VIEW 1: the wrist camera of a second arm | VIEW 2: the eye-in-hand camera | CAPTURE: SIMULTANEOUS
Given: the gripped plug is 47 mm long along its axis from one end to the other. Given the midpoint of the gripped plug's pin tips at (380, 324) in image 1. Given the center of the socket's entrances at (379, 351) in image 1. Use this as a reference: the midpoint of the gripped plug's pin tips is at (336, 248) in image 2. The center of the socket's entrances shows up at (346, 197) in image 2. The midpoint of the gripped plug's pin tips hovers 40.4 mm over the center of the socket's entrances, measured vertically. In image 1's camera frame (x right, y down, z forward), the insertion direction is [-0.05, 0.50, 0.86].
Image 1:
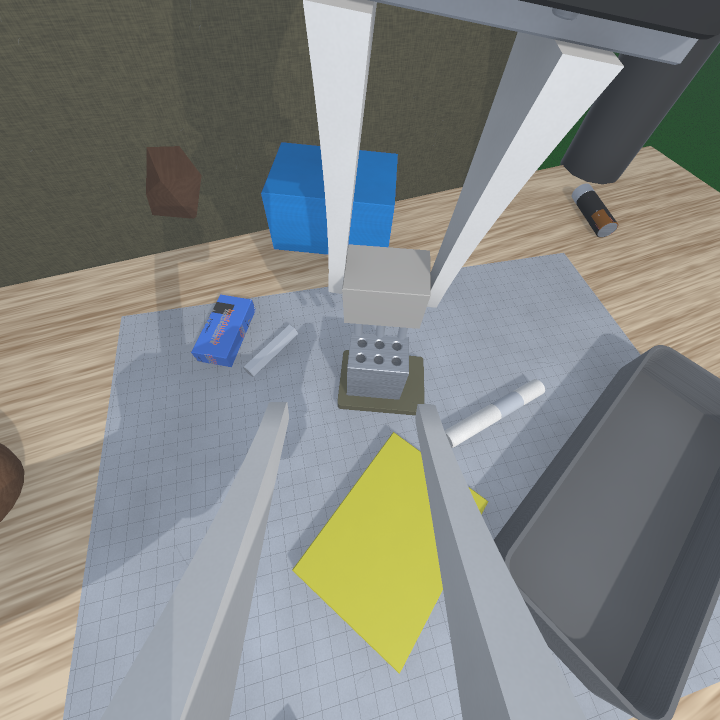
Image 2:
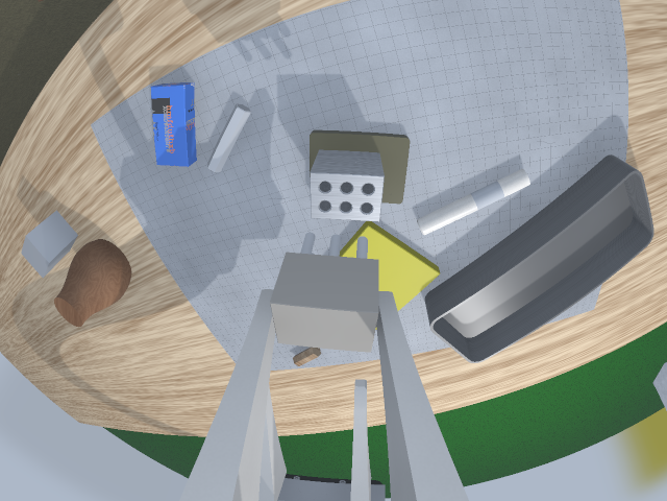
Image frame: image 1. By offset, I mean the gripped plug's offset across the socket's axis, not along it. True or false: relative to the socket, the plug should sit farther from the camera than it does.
True

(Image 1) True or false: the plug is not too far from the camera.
True

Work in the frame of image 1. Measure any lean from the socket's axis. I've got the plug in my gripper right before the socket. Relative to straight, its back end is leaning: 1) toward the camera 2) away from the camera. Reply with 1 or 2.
1

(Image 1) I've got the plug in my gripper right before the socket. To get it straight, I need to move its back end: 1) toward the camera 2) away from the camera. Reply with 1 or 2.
2
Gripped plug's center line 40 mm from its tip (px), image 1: (386, 279)
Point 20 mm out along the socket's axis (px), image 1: (382, 335)
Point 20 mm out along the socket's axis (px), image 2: (344, 214)
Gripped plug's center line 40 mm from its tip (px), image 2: (325, 315)
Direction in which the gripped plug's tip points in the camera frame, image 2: [0.10, -0.63, 0.77]
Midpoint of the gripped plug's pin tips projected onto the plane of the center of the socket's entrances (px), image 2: (340, 209)
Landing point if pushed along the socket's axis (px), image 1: (374, 360)

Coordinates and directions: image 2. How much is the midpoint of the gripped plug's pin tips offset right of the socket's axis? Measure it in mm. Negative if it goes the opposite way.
-2.4

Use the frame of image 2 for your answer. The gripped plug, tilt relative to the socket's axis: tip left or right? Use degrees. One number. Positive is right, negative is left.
1

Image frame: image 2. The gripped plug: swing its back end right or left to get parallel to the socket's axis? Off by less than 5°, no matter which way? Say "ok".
ok
